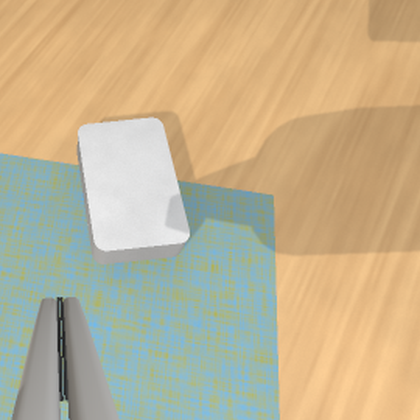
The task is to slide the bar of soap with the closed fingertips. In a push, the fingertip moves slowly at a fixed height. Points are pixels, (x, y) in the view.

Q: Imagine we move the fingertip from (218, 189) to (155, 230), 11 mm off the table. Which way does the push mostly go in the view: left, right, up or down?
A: left

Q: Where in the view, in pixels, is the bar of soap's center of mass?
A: (128, 188)

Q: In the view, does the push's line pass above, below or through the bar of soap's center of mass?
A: Below it

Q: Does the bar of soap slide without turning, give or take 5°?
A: No.
